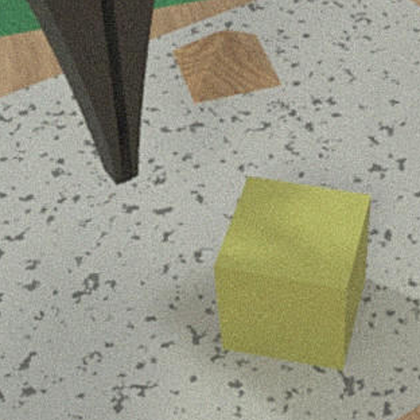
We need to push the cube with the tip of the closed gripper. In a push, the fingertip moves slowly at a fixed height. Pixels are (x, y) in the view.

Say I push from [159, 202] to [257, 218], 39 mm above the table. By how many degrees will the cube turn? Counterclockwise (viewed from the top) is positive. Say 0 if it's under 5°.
-13
